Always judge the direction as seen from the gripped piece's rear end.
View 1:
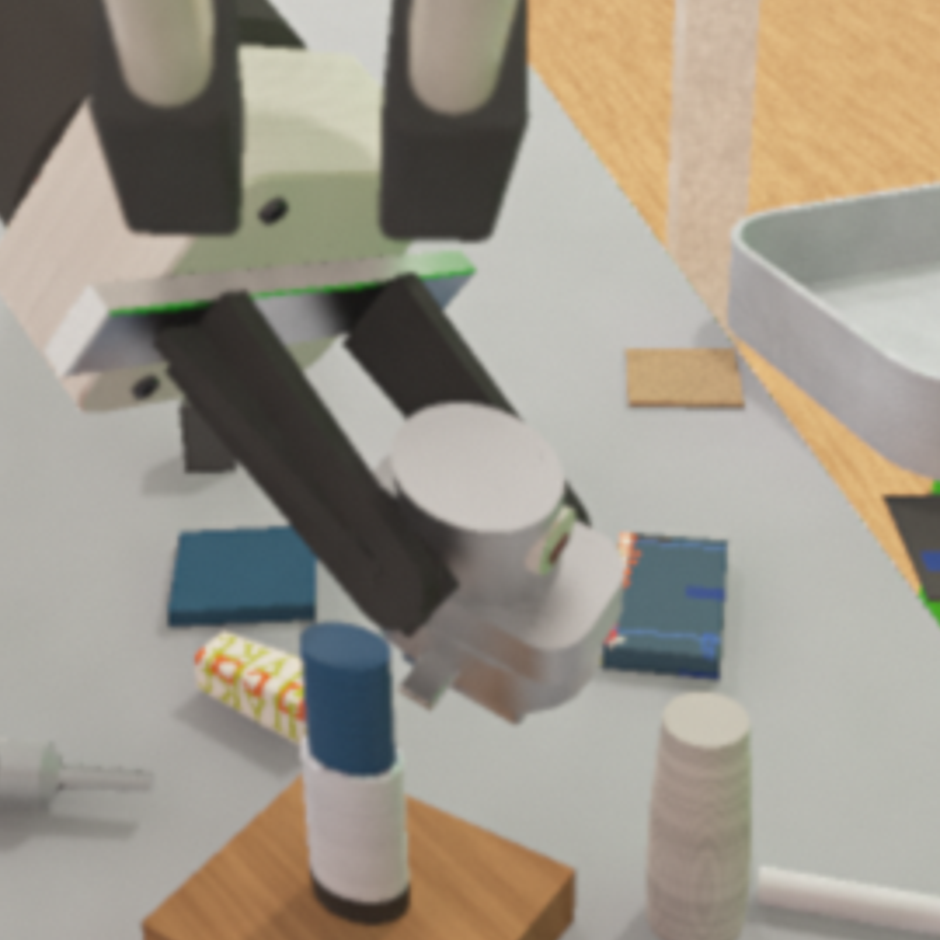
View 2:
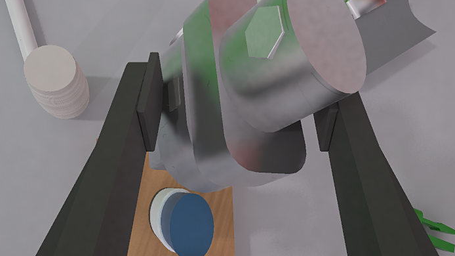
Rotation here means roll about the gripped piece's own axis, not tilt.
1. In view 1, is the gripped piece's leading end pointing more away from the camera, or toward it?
away

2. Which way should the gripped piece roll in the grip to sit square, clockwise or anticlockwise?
clockwise

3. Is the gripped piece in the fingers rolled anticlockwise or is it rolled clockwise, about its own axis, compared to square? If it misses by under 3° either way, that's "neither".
anticlockwise

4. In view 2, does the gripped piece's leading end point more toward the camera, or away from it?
away
